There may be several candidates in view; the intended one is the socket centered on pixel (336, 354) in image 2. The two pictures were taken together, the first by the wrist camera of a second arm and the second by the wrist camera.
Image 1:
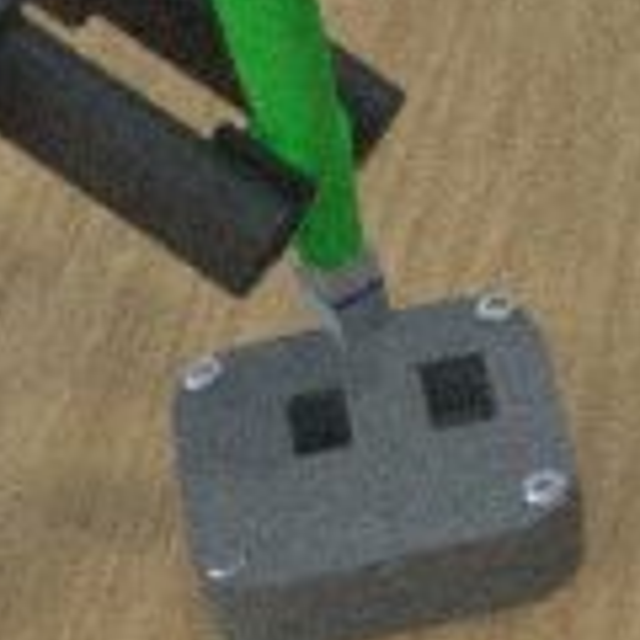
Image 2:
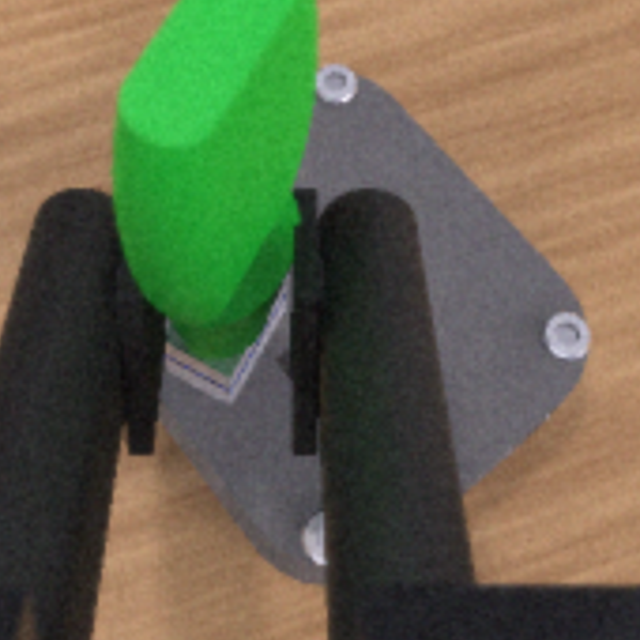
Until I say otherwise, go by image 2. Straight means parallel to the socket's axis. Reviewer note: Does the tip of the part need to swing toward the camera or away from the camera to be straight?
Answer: The tip needs to swing 3° toward the camera.
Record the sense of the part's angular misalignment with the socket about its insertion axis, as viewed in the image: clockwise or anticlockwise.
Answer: anticlockwise
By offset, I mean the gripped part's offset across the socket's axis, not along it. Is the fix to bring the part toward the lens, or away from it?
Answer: Away from the lens, 3 mm.
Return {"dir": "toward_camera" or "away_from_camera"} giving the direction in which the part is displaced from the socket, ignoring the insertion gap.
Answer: {"dir": "toward_camera"}
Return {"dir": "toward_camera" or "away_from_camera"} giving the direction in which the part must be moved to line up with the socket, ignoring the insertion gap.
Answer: {"dir": "away_from_camera"}
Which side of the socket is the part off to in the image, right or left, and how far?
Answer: Left, 13 mm
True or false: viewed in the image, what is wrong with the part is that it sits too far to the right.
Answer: False
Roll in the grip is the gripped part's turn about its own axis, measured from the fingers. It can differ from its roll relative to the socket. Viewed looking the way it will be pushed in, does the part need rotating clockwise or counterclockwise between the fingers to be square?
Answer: counterclockwise
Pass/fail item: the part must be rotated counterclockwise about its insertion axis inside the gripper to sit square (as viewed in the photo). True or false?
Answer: True
